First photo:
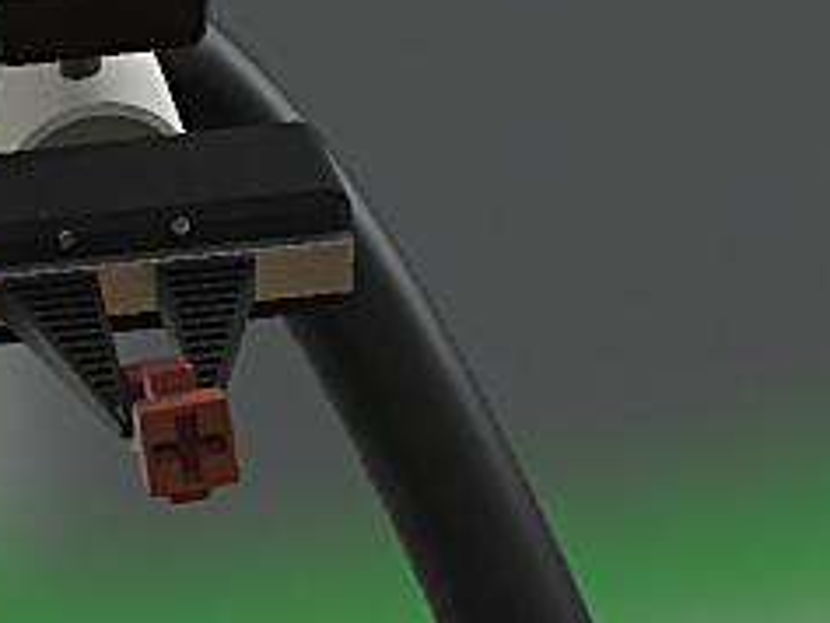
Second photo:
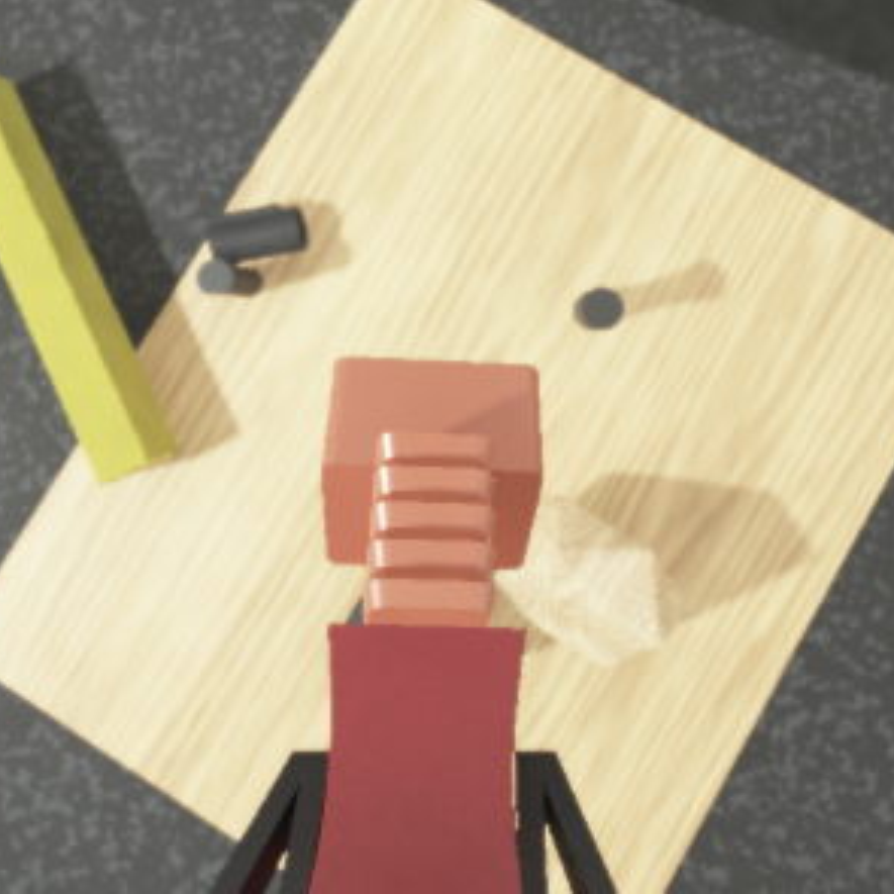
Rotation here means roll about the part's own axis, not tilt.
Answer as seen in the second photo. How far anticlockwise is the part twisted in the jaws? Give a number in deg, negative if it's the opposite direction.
-5
